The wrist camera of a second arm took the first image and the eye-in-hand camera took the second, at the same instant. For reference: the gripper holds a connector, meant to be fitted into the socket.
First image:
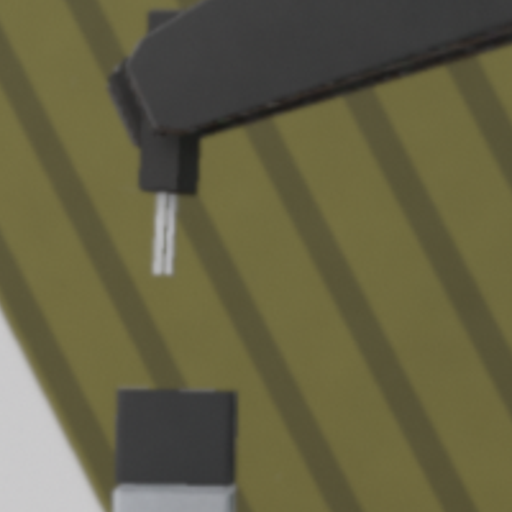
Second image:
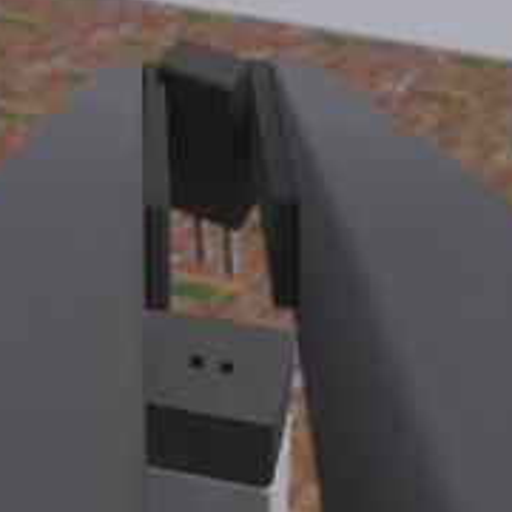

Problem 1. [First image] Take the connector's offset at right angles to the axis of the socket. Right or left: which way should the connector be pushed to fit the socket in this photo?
It should be pushed to the right.

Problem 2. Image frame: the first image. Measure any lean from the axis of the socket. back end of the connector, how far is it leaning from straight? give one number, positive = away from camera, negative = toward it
-2.9°

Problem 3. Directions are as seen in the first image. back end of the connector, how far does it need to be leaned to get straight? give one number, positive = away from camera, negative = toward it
+2.9°

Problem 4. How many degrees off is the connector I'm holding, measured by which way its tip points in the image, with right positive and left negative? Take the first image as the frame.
-2.2°

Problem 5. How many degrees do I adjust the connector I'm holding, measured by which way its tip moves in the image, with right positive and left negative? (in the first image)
2.2°

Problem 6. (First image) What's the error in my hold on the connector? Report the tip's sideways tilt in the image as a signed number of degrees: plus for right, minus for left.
-2.2°
